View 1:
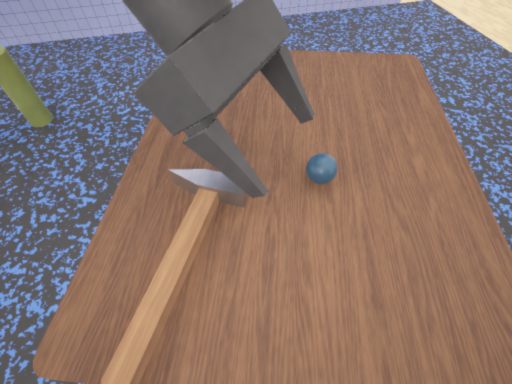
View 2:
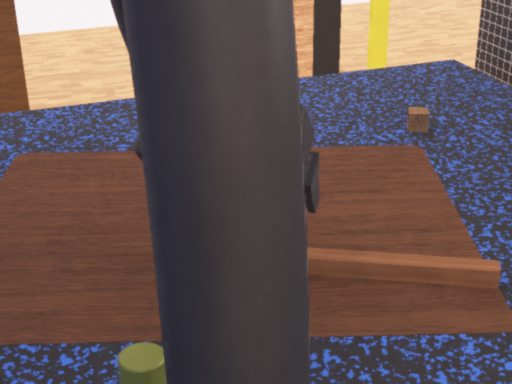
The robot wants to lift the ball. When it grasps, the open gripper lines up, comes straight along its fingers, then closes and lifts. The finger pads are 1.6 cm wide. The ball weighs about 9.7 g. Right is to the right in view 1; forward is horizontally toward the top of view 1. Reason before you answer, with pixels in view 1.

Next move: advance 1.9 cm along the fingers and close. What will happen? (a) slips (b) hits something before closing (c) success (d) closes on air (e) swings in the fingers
Open fingertips: (274, 207) and (315, 135)
Their height above the table: 2.0 cm
Way in: clear.
Between the pads: nothing. They close 0.2 cm short of it.
Answer: d
